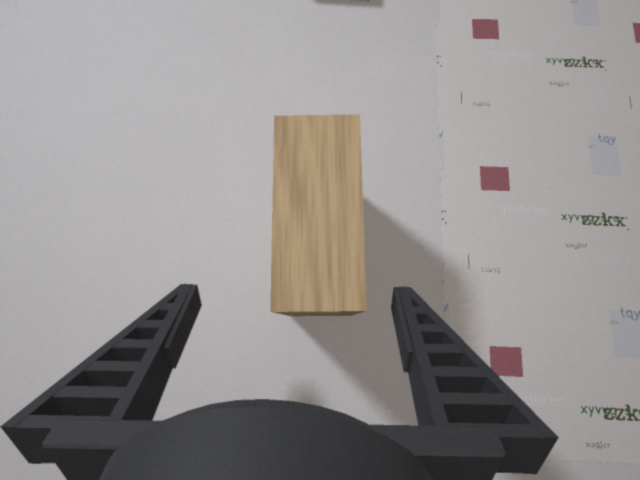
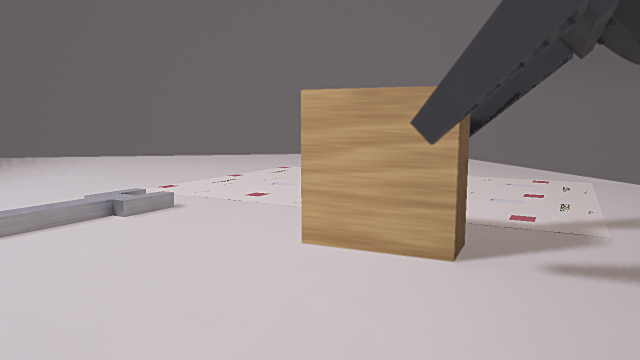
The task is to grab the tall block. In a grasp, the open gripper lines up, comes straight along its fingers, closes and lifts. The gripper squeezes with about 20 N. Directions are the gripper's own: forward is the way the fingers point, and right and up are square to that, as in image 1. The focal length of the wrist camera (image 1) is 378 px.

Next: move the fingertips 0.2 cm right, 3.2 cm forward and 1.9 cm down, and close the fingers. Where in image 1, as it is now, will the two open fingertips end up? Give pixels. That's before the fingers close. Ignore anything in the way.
(234, 279) and (382, 281)

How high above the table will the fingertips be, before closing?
1.1 cm

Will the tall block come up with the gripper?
Yes
